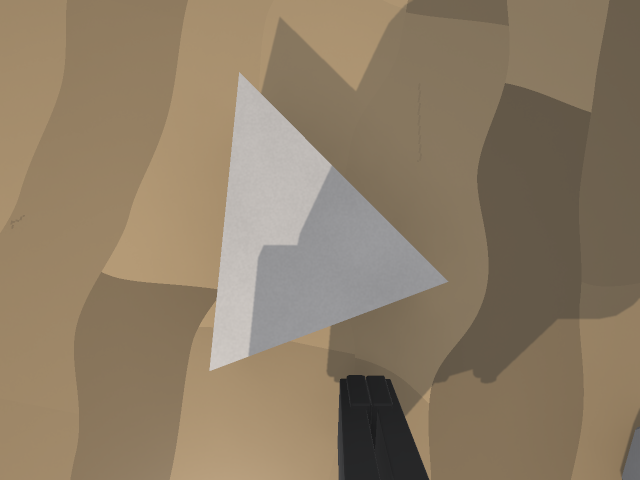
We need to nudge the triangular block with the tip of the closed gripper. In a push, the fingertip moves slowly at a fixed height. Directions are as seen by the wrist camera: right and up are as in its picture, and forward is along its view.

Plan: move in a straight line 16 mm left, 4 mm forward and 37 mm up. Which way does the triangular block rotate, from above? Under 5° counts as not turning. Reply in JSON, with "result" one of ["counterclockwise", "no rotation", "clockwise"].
{"result": "no rotation"}

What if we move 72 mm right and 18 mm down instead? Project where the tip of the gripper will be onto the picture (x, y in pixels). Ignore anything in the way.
(592, 467)
